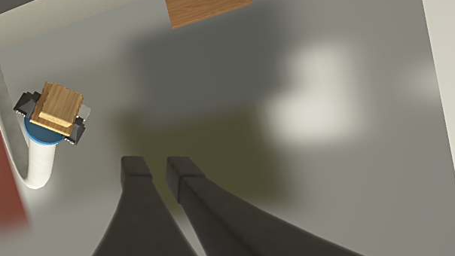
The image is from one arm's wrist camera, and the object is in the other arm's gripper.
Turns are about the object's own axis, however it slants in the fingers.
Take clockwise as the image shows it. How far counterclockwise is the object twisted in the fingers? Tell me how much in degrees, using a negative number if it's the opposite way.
9
